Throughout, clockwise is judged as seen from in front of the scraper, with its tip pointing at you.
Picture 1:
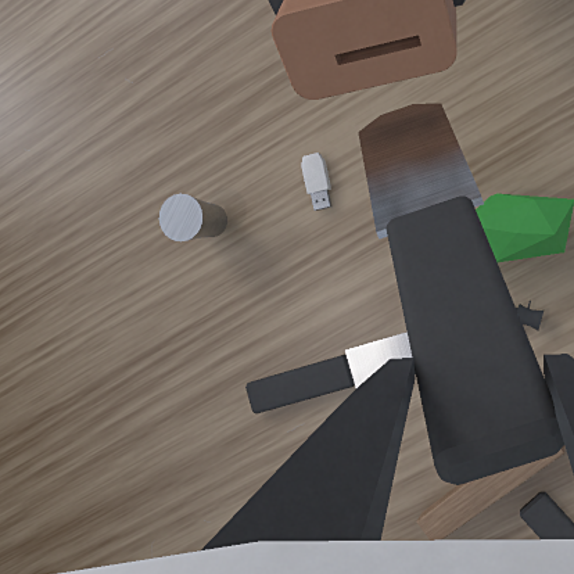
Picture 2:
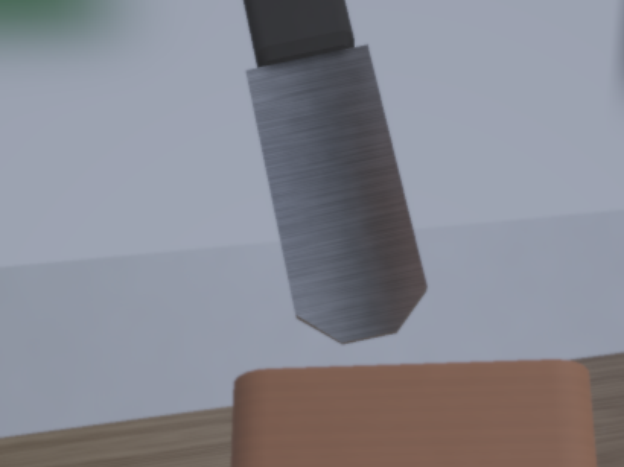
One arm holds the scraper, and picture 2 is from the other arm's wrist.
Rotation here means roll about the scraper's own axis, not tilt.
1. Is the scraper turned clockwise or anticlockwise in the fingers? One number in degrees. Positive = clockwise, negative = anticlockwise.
+12.4
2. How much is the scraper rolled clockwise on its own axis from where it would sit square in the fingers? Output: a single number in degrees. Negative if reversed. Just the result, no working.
+12.4
